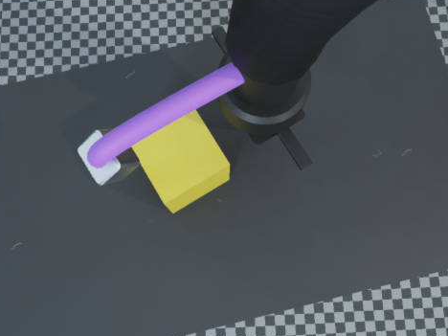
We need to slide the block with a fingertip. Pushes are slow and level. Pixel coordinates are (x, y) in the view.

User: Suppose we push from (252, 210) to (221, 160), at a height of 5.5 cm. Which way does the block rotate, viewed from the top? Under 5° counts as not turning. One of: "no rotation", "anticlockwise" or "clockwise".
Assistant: anticlockwise
